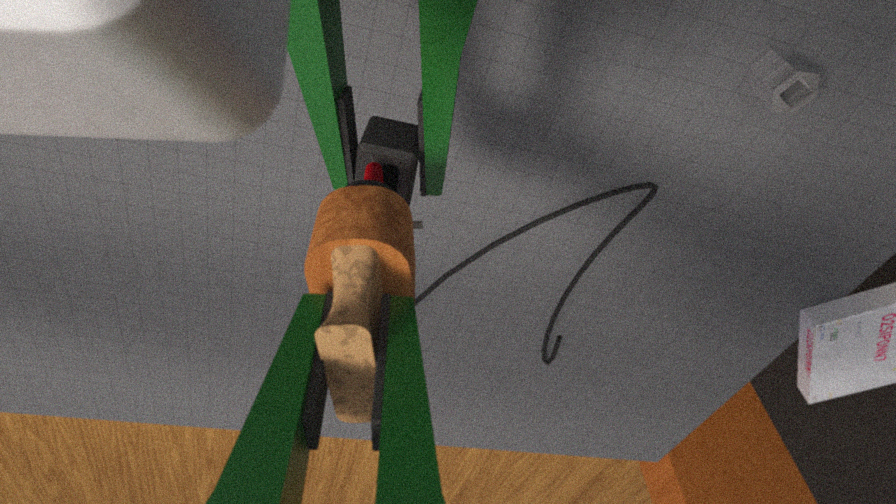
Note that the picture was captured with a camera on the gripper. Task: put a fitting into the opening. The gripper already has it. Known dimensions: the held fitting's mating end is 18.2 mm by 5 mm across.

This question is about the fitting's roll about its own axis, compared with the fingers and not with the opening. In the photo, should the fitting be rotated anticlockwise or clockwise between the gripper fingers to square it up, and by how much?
It should be rotated 5° clockwise between the fingers.
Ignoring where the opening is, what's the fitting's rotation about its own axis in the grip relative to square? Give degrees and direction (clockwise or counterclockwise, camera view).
5° counterclockwise
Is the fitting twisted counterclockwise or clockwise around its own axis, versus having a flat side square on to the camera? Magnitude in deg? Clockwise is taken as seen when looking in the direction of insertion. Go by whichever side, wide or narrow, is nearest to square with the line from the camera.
Counterclockwise, 12°
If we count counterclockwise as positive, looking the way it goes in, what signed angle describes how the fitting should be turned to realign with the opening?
-12°
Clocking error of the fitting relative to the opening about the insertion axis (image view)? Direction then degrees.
CCW 12 deg
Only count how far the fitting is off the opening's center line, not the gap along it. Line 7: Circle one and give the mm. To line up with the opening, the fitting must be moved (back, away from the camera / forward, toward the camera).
Back, away from the camera, 3.5 mm
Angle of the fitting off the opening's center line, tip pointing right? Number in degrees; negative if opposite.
-6
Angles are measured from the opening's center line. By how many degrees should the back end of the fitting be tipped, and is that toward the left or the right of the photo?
6°, toward the left.
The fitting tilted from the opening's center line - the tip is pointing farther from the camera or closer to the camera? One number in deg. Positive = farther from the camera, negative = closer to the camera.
3
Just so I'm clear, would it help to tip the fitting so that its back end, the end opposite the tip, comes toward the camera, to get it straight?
No
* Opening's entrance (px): (387,190)
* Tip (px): (376,183)
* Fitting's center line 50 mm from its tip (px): (361,299)
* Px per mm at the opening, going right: 3.1
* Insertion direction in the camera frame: [0.10, -0.67, 0.74]
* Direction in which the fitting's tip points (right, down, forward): [-0.02, -0.66, 0.75]
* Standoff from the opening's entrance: 0.29 cm
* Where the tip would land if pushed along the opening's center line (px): (378,177)
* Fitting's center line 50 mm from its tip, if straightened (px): (337,300)
